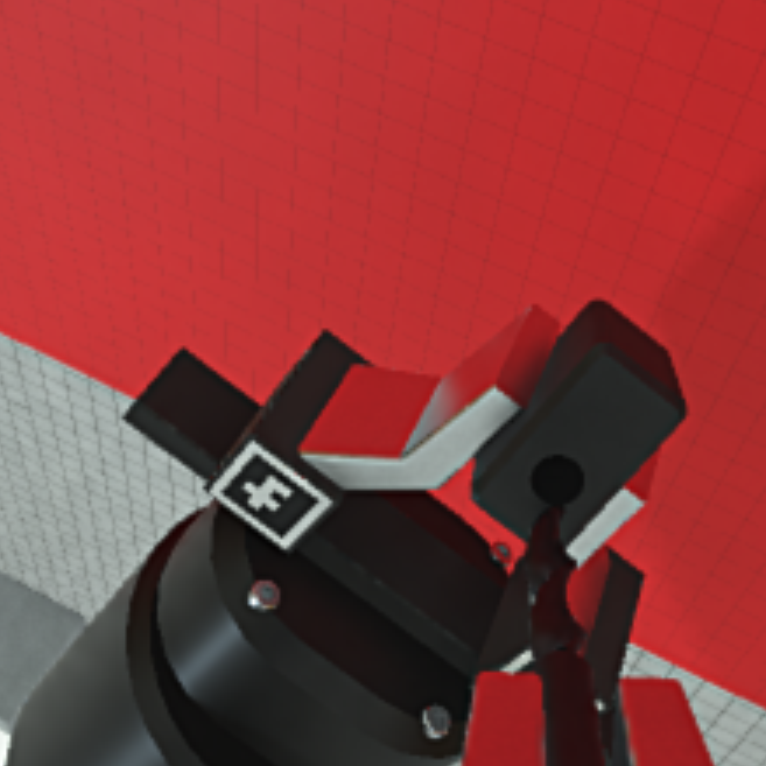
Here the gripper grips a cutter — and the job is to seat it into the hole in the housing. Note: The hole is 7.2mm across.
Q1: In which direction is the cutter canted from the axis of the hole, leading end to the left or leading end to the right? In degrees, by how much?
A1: left, 2°
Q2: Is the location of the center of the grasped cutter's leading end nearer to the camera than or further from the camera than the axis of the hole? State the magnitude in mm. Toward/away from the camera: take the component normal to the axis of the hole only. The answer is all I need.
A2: further, 5.3 mm
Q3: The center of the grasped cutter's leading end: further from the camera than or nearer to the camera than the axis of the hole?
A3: further
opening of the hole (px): x=557, y=480
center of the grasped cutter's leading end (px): x=547, y=521
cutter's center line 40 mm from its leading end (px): x=563, y=698
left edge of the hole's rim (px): x=530, y=480
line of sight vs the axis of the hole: 24°
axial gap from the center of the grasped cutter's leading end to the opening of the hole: 1.5 mm
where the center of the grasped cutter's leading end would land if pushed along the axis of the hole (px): x=547, y=516
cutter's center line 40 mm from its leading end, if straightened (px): x=547, y=696
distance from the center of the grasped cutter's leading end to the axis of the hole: 5.4 mm
